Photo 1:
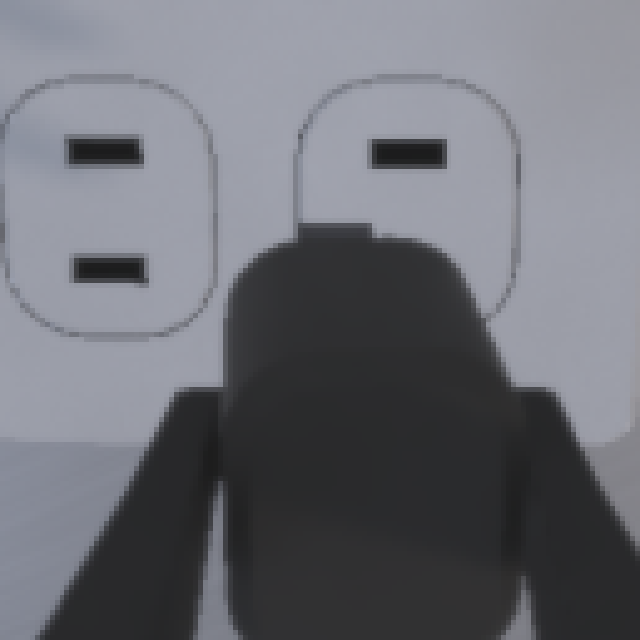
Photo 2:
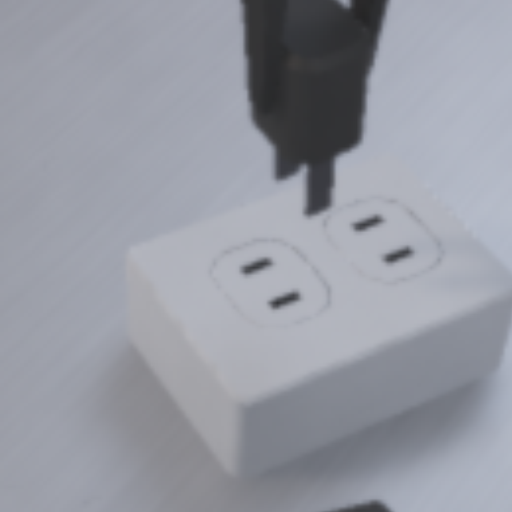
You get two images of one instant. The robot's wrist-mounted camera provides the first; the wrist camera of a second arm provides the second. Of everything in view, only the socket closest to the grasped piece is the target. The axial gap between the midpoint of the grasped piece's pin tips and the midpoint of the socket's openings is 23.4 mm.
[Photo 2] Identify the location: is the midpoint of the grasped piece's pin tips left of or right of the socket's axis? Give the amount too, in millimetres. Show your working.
Tip at [302, 194], socket at [270, 282]
Gap along the axis ≈ 23.4 mm
Pushed straight in, it lands at [295, 271]
Its miss has a component of 23.4 px right
Scale that way ≈ 4.33 px/mm
Offset = 23.4 / 4.33 = 5.4 mm
So: 5.4 mm right

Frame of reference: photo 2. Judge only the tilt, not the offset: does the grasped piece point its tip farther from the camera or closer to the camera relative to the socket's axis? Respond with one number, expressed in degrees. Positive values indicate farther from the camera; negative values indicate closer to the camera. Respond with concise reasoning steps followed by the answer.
If it were straight, the grasped piece would be seen about 49° from end-on
It's seen about 45° from end-on
Its rear end leans 49 - 45 = 4° closer to the camera, so its tip points farther from the camera
So: 4

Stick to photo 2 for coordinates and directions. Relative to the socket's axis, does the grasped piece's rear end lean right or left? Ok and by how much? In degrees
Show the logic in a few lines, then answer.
Tip at [302, 194]
30 mm back along its center line: [308, 89]
If it were straight, that would be at [313, 81]
The difference has a component of 4.9 px left
At about 4.93 px/mm, that's 4.9 / 4.93 = 1.0 mm
Its rear end leans asin(1.0 / 30) = 2° that way, so its tip points right
So: 2 deg left

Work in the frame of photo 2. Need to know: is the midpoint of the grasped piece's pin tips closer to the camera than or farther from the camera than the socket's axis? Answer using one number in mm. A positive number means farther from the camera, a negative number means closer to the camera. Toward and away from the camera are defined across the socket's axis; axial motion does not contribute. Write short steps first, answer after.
Photo 2: tip at [302, 194], socket at [270, 282]
Photo 1: tip at [335, 299], socket at [407, 212]
Let g be the gap along the axis, d the offset away from photo 2's camera, and s the offset to the right in photo 2
s ≈ 5.4 mm
In photo 2 it looks 19.9 mm out along the axis: 0.72 g + 0.7 d - 0.01 s = 19.9
In photo 1 it looks -7.0 mm across the axis (right is positive): -0.64 d - 0.77 s = -7.0
Solving: g = 23.4 mm, d = 4.4 mm
So: 4.4
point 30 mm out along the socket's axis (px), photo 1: [416, 320]
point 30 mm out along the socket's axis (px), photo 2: [278, 182]
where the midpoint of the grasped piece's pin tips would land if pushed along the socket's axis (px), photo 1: [339, 218]

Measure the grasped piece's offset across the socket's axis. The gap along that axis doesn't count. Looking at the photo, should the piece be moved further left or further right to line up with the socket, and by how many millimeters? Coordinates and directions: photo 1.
Further right, 7.0 mm

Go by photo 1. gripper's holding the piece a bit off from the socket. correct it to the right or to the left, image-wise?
to the right

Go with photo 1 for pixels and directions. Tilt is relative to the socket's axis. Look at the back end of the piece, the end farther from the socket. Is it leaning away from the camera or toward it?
Toward it
